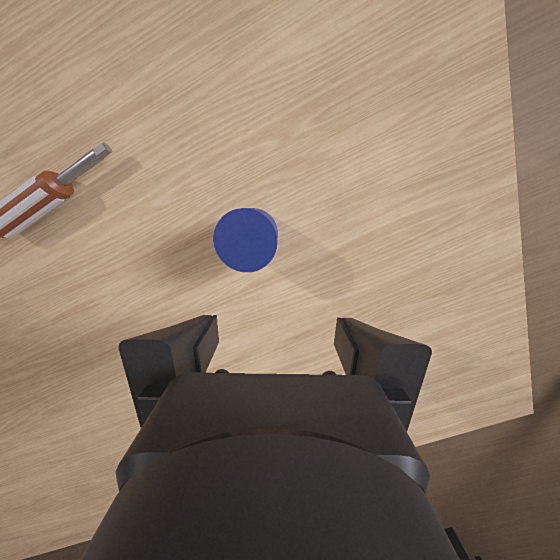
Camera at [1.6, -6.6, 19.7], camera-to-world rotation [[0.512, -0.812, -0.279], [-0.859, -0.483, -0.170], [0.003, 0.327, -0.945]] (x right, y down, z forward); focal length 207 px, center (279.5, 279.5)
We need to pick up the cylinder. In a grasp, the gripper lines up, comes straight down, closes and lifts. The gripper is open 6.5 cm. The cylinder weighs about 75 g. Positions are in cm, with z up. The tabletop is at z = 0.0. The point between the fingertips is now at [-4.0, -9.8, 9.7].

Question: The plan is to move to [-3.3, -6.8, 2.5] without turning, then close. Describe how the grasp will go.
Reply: It's held firmly, and lifts cleanly.
